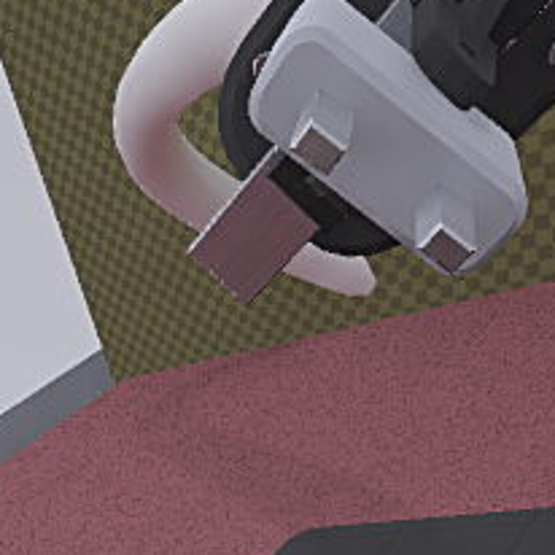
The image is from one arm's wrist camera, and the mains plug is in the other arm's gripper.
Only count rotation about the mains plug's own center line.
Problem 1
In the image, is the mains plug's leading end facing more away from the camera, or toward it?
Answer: Toward
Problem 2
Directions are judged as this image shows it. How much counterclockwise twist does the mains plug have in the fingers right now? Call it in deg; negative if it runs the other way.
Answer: 5
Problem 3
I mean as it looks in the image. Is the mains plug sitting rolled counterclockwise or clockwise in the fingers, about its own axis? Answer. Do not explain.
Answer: Counterclockwise
